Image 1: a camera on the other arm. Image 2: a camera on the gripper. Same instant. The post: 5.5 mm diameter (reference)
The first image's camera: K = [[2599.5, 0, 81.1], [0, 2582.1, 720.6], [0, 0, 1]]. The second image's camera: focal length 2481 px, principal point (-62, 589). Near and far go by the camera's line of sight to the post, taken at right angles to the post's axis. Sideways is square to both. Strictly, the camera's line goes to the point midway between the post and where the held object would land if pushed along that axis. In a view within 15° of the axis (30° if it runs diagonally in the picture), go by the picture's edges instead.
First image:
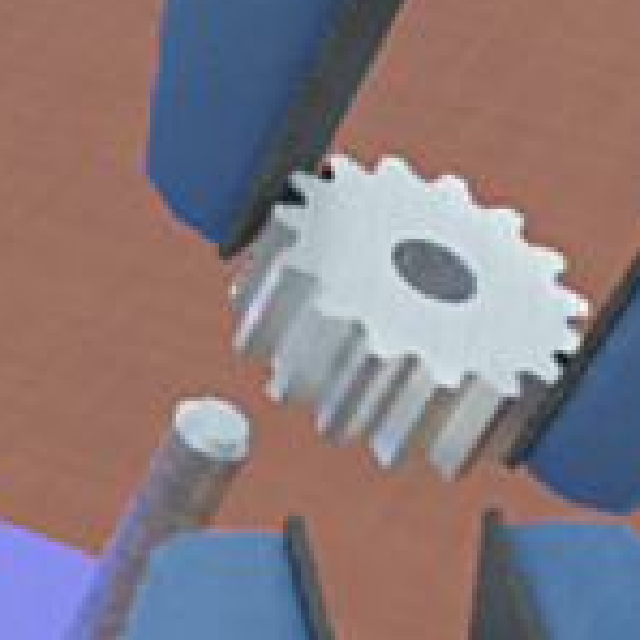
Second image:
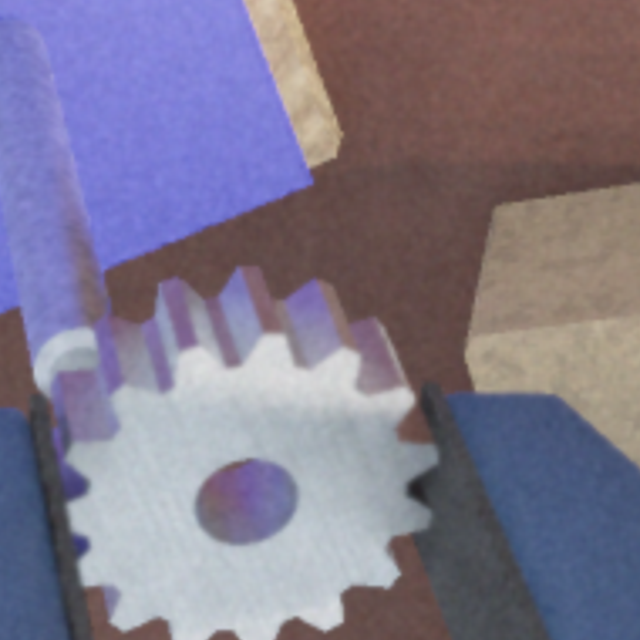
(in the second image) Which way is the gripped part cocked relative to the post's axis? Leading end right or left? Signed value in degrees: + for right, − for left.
0
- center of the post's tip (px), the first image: (219, 420)
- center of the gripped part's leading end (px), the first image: (384, 355)
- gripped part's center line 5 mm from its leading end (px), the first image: (418, 297)
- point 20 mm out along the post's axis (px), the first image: (343, 186)
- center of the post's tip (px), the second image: (80, 374)
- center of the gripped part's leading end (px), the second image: (223, 429)
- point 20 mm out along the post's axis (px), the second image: (123, 569)
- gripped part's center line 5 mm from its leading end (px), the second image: (239, 479)
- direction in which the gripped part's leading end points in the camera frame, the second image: [-0.08, -0.60, 0.79]
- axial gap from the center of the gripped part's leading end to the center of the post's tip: 10.1 mm
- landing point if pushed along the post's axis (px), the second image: (196, 337)
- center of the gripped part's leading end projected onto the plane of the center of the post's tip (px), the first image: (320, 467)
